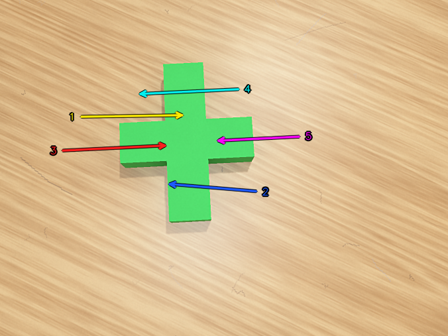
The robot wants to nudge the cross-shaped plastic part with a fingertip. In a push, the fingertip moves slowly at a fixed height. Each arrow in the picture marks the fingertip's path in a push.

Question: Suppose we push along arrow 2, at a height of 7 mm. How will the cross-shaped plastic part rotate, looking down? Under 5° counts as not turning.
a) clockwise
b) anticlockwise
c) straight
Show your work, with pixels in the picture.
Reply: The push goes from (256, 191) to (169, 184).
In the picture, it goes mostly left.
The center of mass is at (187, 142).
The push's line passes below the center of mass.
Pushing left, below the center of mass, turns it clockwise.
Answer: a
